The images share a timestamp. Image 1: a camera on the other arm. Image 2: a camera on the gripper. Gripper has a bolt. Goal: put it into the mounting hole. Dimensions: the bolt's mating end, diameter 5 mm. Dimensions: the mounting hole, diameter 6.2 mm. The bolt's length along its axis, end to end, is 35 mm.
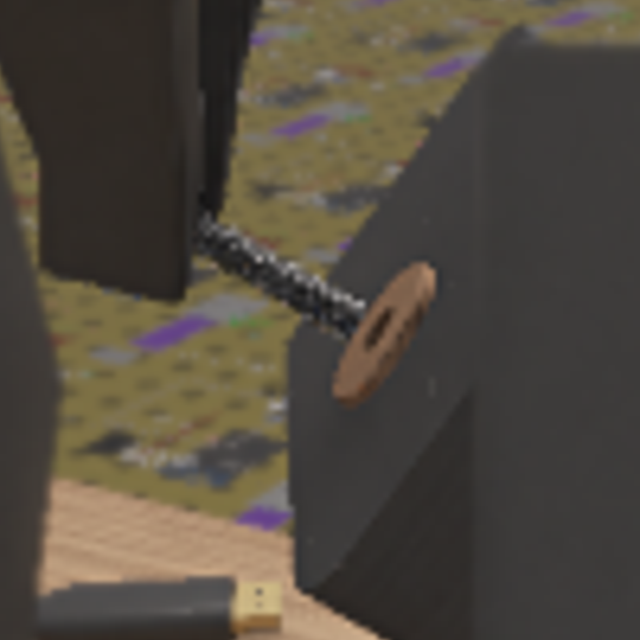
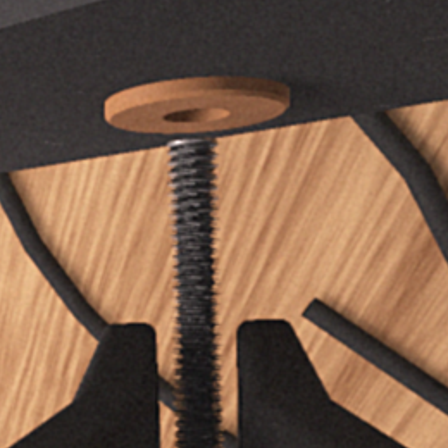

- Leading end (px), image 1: (355,323)
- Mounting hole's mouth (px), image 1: (377,330)
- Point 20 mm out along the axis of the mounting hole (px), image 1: (216,229)
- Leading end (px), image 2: (192,141)
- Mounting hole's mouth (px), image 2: (195,115)
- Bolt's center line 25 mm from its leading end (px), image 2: (198,401)
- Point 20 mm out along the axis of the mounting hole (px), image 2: (201,326)
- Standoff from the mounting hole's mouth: 2.2 mm
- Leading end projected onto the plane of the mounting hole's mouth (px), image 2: (191,118)
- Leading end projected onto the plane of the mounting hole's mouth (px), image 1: (372,334)
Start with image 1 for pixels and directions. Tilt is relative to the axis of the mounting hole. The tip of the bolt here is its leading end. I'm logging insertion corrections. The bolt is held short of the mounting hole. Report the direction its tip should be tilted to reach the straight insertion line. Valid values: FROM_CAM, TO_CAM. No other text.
FROM_CAM
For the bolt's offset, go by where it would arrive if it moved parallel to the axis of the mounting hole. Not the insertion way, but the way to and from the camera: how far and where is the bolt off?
1.1 mm too far from the camera
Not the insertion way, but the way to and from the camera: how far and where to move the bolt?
1.1 mm closer to the camera
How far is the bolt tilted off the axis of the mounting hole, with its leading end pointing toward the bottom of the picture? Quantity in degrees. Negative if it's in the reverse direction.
-2
